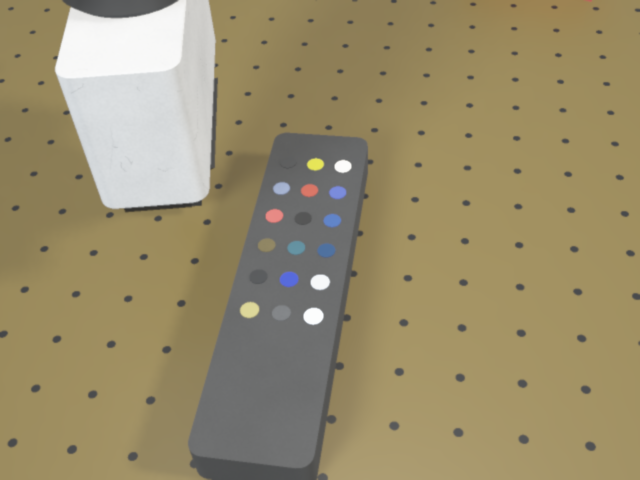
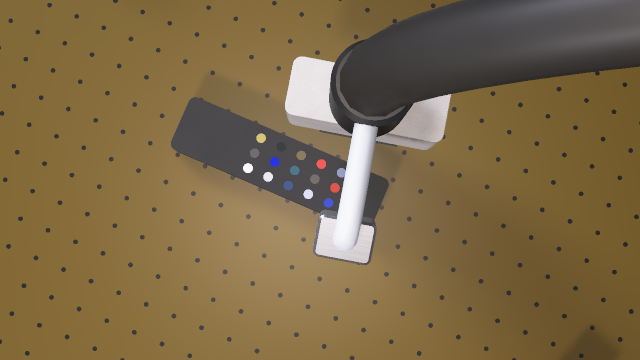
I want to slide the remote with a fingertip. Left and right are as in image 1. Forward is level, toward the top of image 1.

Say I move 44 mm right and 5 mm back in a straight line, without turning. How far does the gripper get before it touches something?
About 25 mm
